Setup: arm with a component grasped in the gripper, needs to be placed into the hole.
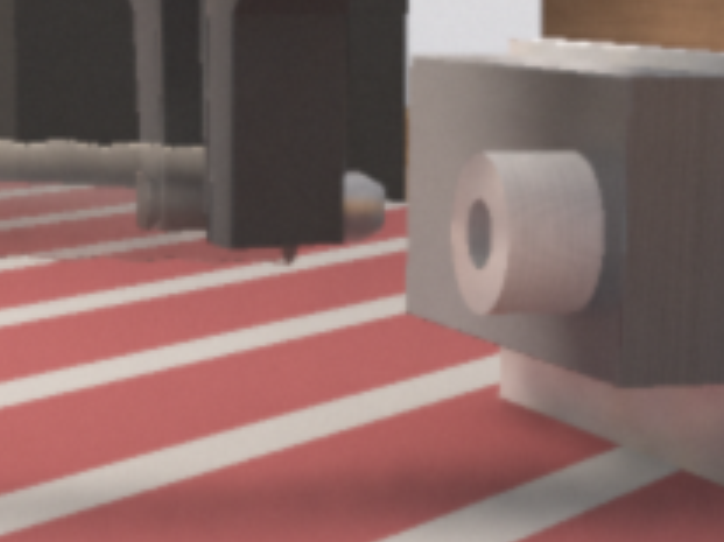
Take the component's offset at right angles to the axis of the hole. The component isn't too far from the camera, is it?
Yes, it is.
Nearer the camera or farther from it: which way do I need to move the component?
Nearer the camera.
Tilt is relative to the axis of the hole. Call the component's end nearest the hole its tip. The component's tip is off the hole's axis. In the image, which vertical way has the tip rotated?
Down
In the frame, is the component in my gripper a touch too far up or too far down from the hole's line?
up
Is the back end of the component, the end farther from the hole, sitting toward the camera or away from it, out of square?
Away from it
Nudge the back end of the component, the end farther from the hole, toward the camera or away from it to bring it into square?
Toward the camera
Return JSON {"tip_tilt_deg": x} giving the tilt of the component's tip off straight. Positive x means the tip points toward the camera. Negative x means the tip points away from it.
{"tip_tilt_deg": 5}
